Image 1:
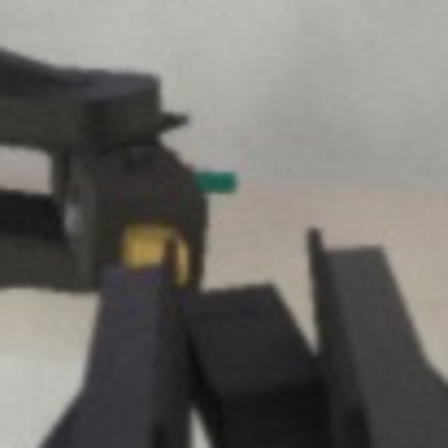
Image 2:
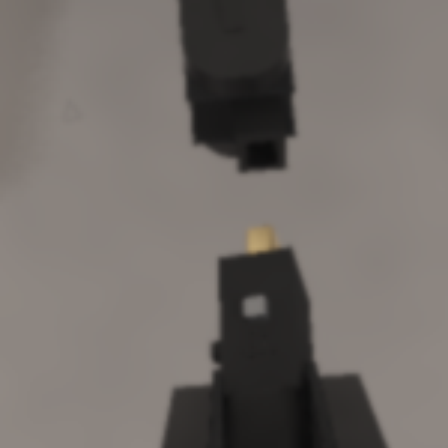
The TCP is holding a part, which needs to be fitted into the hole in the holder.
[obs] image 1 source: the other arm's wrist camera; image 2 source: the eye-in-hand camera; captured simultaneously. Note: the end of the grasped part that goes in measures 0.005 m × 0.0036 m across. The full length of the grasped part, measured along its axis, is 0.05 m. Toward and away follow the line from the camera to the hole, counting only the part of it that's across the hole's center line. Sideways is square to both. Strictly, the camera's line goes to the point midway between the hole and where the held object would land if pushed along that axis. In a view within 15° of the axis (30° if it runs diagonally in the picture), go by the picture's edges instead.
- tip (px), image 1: [160, 266]
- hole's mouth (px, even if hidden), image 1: [227, 327]
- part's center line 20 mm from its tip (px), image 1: [128, 205]
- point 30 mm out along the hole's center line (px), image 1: [184, 235]
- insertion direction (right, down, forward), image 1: [0.10, 0.01, -1.00]
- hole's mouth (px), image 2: [261, 154]
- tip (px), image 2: [263, 238]
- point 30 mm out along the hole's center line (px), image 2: [280, 341]
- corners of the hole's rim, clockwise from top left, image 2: [245, 142], [276, 140], [277, 165], [247, 168]
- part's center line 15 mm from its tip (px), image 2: [267, 335]
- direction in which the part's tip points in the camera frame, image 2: [0.03, -0.69, 0.73]
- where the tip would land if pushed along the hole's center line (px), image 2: [253, 138]
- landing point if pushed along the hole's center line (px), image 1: [182, 321]
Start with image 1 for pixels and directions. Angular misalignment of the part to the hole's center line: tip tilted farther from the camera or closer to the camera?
farther
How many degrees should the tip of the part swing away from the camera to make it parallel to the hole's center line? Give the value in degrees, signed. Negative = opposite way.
-3
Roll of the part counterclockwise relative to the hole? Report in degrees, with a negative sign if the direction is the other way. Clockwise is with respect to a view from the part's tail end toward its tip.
10
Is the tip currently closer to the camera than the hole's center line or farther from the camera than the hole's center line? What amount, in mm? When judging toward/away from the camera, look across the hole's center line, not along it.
2.0 mm closer
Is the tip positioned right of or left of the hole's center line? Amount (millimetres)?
3.2 mm left
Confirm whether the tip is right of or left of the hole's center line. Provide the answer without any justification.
left
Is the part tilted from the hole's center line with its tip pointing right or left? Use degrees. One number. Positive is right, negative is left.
2
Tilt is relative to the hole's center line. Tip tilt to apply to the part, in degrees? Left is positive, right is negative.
+2°
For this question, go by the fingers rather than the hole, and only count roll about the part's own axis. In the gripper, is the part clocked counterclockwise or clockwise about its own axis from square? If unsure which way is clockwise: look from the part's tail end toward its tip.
counterclockwise
